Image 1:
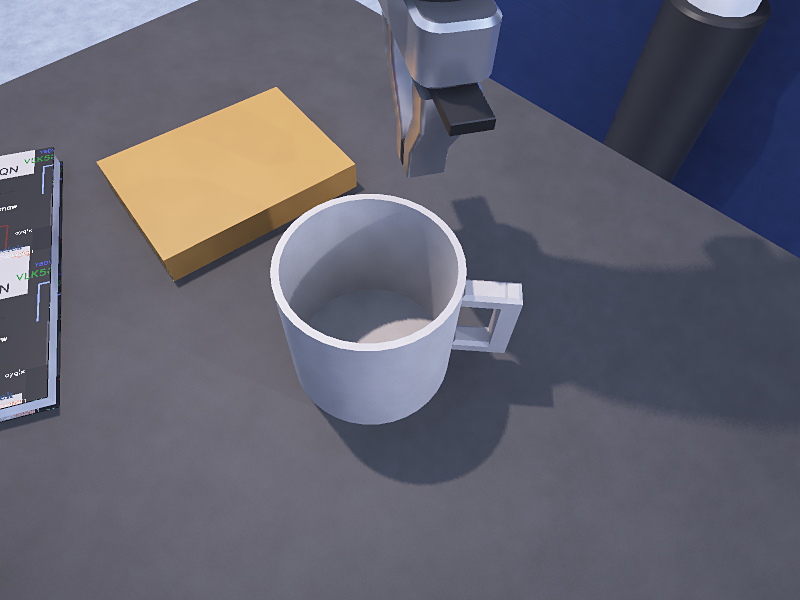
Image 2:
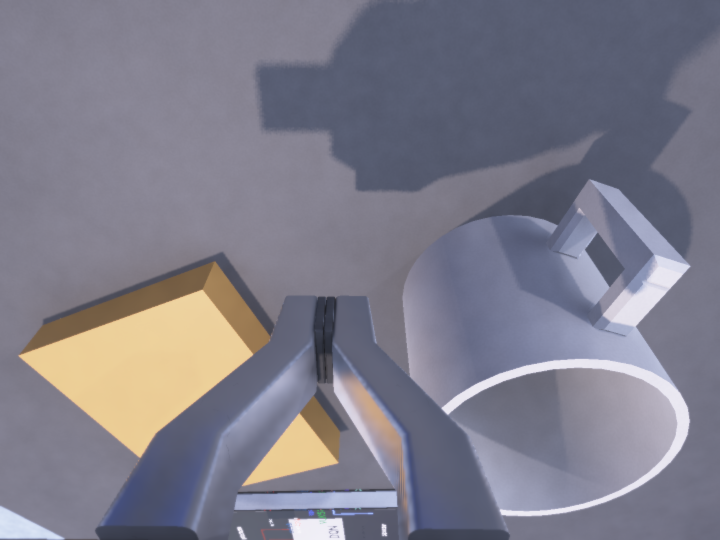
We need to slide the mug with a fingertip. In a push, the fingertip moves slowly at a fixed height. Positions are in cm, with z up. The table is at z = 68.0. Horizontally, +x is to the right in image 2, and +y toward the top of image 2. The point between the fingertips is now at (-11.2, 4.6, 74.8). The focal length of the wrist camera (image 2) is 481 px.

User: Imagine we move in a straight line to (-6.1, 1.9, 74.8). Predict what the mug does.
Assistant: It slides along with almost no turn.

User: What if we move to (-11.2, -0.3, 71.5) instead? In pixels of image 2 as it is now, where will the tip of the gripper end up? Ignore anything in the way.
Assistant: (337, 357)

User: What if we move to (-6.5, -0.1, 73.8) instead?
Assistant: (461, 400)

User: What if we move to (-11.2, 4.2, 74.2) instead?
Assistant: (329, 319)

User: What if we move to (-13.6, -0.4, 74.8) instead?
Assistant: (267, 427)
